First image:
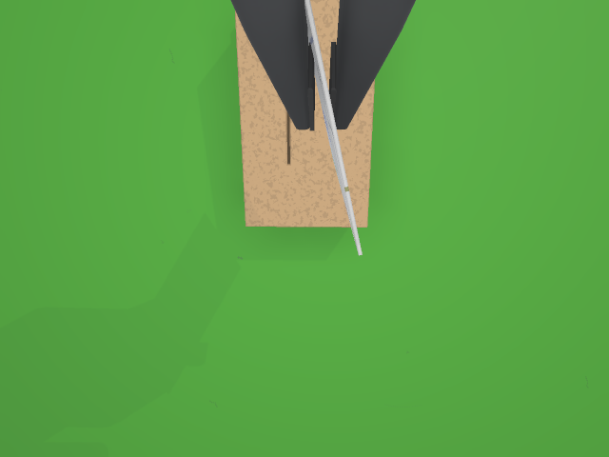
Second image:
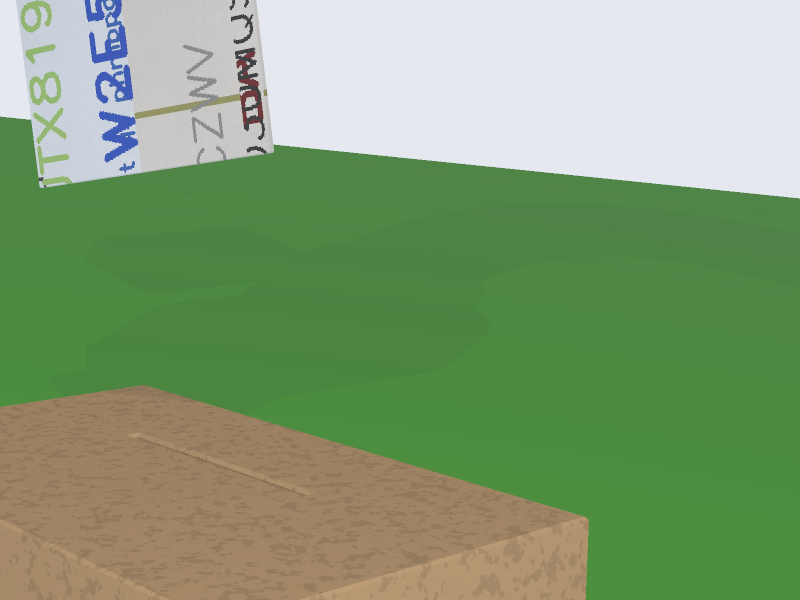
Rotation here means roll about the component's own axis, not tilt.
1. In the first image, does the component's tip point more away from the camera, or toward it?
away

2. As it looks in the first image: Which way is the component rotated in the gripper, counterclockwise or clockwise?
counterclockwise

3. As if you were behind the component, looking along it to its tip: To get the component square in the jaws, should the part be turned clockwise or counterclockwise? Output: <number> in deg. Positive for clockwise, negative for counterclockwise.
13

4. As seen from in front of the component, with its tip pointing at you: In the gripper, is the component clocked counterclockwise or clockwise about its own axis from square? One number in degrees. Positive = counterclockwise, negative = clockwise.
-13
